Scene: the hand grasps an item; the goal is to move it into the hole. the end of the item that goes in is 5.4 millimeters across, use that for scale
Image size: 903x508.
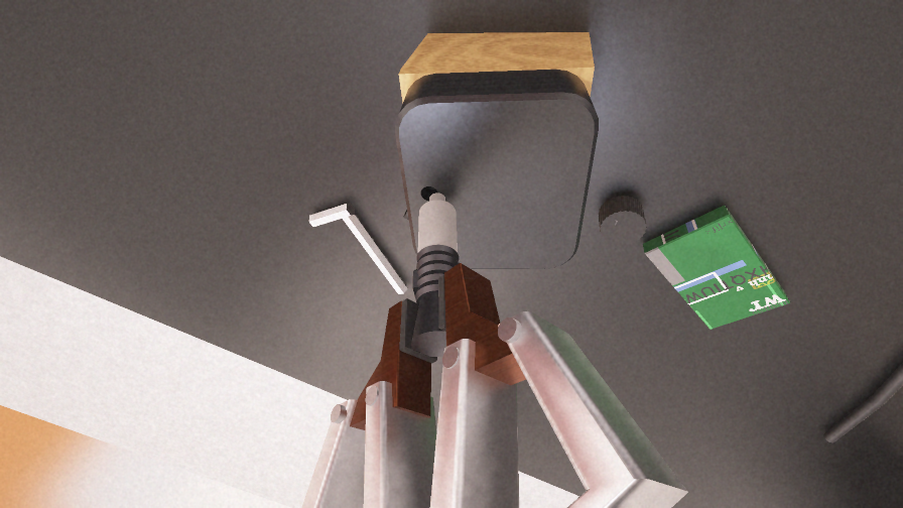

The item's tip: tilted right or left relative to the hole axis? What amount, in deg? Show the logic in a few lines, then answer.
Tip at (437, 198)
50 mm back along its center line: (438, 336)
If it were straight, that would be at (417, 319)
The difference has a component of 23.9 px right
At about 4.1 px/mm, that's 23.9 / 4.1 = 5.8 mm
Its tail end leans asin(5.8 / 50) = 7° that way, so its tip points left
Answer: Left, 7°

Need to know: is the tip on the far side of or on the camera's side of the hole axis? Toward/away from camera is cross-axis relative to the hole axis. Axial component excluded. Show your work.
Tip at (437, 198), hole at (429, 193)
Gap along the axis ≈ 0.6 mm
Pushed straight in, it lands at (437, 197)
Its miss has a component of 2.5 px away from the camera
Scale that way ≈ 2.56 px/mm
Offset = 2.5 / 2.56 = 1.0 mm
Answer: Far side

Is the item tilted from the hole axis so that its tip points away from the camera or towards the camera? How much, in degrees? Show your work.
Tip at (437, 198)
50 mm back along its center line: (438, 336)
If it were straight, that would be at (417, 319)
The difference has a component of 16.5 px away from the camera
At about 2.57 px/mm, that's 16.5 / 2.57 = 6.4 mm
Its tail end leans asin(6.4 / 50) = 7° that way, so its tip points towards the camera
Answer: Towards, 7°
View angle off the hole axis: 35°
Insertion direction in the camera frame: [0.06, -0.67, 0.74]
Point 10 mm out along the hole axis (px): (425, 212)
